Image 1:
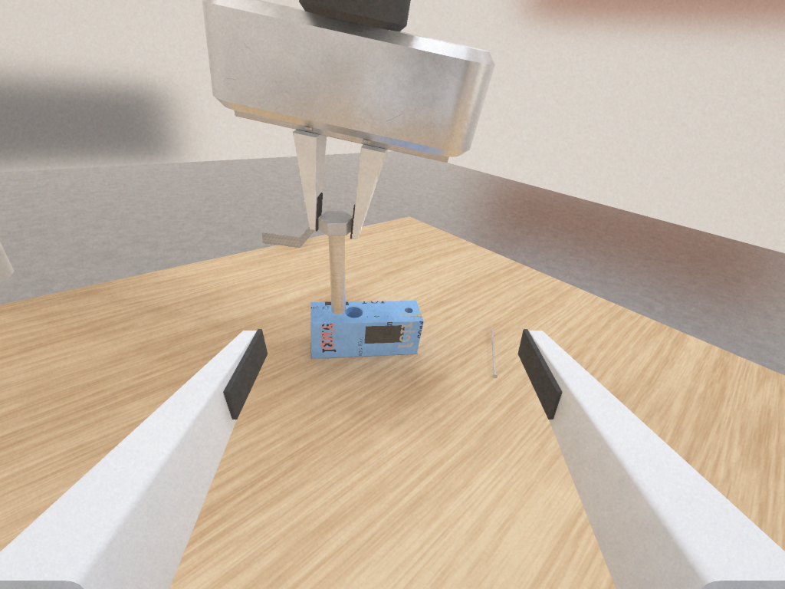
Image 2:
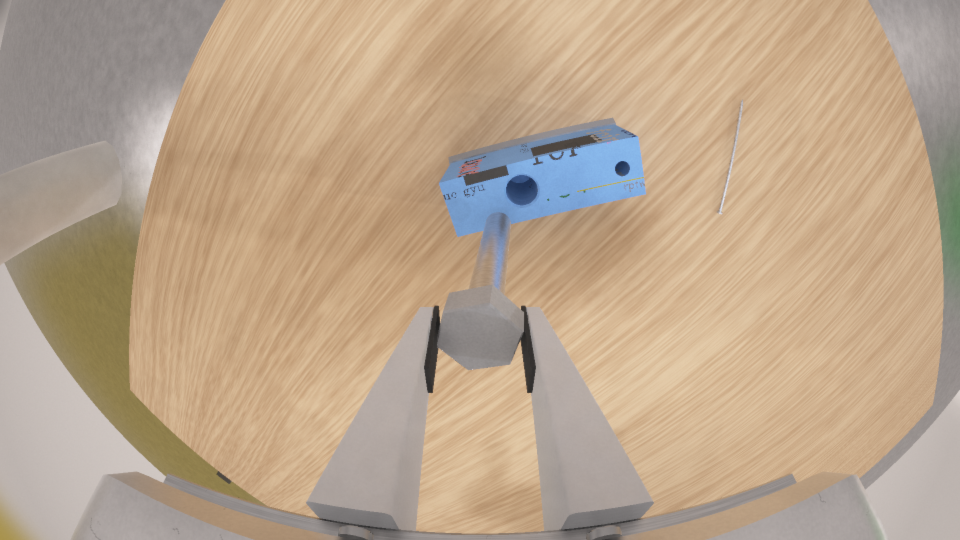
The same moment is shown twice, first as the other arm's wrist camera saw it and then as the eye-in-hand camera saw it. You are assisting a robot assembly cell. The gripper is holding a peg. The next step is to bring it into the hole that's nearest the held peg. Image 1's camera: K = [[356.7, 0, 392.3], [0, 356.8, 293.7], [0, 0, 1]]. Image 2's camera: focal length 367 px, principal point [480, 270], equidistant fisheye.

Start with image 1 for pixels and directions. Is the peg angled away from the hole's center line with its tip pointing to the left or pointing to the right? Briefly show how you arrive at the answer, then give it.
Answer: Tip at [338, 309]
50 mm back along its center line: [337, 258]
If it were straight, that would be at [339, 259]
The difference has a component of 2.6 px to the left
At about 1.33 px/mm, that's 2.6 / 1.33 = 2.0 mm
Its back end leans asin(2.0 / 50) = 2° that way, so its tip points to the right
So: right
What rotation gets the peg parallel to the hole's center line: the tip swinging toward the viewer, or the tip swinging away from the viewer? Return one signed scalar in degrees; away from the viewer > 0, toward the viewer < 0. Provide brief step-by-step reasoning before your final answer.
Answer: Tip at [338, 309]
50 mm back along its center line: [337, 258]
If it were straight, that would be at [339, 259]
The difference has a component of 0.8 px away from the viewer
At about 0.69 px/mm, that's 0.8 / 0.69 = 1.2 mm
Its back end leans asin(1.2 / 50) = 1° that way, so its tip points toward the viewer
So: 1
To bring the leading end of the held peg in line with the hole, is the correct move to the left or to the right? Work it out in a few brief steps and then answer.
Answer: Tip at [338, 309], hole at [353, 311]
Gap along the axis ≈ 10.4 mm
Pushed straight in, it lands at [338, 319]
Its miss has a component of 15.3 px to the left
Scale that way ≈ 1.15 px/mm
Offset = 15.3 / 1.15 = 13.3 mm
So: right
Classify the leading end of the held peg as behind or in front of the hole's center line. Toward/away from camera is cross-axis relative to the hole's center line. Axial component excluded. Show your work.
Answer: Image 1: tip at [338, 309], hole at [353, 311]
Image 2: tip at [498, 224], hole at [521, 190]
Let g be the gap along the axis, d the offset away from image 1's camera, and s the offset to the right in image 1
s ≈ -13.3 mm
In image 1 it looks 0.8 mm out along the axis: 0.77 g + 0.64 d + 0.02 s = 0.8
In image 2 it looks 14.0 mm out along the axis: 0.31 g - 0.95 d - 0.04 s = 14.0
Solving: g = 10.4 mm, d = -10.8 mm
So: in front
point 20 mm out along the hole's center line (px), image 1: [354, 293]
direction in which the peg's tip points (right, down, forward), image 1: [-0.07, 0.81, 0.58]
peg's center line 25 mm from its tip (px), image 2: [494, 246]
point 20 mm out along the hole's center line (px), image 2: [523, 205]
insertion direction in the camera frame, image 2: [0.07, -0.50, 0.86]
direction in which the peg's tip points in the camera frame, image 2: [0.11, -0.48, 0.87]
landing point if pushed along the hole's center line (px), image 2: [498, 215]
